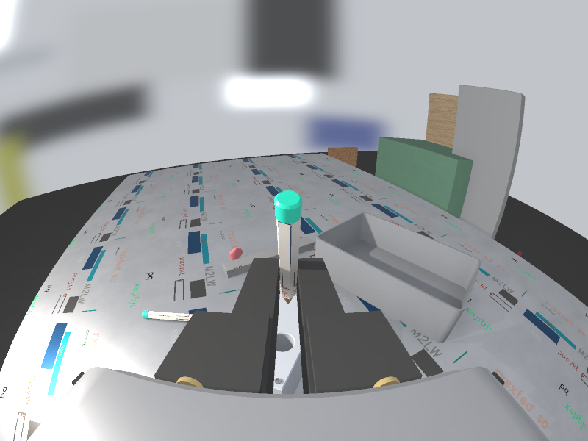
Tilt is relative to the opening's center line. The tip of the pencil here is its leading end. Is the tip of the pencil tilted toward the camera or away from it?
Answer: away

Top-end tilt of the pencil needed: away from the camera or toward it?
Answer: The top end needs tilting 21° away from the camera.

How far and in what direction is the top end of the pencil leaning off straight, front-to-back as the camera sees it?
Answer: 21° toward the camera

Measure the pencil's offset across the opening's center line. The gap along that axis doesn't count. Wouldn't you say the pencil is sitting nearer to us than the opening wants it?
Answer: No

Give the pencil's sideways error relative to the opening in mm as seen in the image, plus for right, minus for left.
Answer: +4.0 mm

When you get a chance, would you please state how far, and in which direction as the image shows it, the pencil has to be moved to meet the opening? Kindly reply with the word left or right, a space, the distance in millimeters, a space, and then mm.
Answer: left 4.0 mm
